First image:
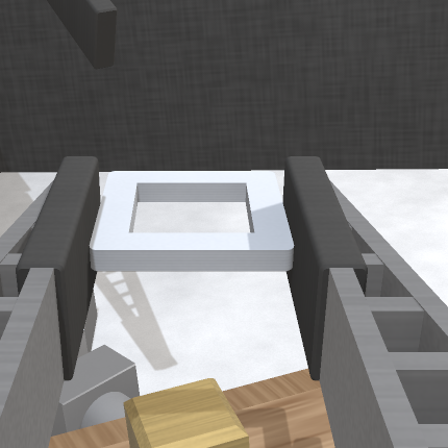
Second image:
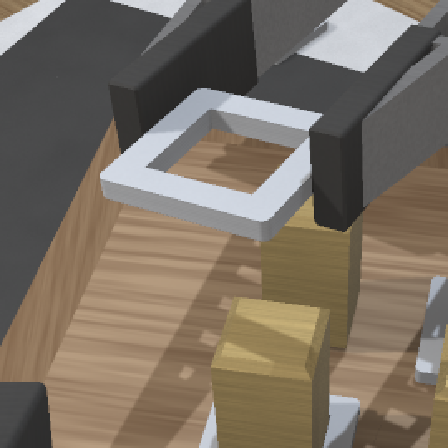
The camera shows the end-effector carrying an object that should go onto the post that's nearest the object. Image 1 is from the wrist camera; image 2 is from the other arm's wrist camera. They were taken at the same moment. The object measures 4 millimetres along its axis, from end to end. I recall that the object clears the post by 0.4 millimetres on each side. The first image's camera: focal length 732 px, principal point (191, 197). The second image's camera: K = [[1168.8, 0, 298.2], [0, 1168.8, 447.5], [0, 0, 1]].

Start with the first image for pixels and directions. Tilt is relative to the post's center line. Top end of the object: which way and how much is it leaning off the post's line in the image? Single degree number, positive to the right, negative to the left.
5°
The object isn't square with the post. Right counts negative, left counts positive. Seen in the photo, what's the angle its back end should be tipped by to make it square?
5°
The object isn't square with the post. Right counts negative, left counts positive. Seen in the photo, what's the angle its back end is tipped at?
-5°
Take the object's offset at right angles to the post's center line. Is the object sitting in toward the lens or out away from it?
out
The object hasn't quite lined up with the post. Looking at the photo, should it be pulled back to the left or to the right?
It should be pulled back to the left.
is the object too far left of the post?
no
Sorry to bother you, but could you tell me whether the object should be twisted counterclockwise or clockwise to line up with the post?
Counterclockwise
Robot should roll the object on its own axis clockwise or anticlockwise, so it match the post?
anticlockwise
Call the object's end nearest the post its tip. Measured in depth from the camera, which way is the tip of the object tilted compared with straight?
Away from the camera
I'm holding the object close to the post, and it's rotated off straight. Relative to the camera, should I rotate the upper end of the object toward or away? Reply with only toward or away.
away
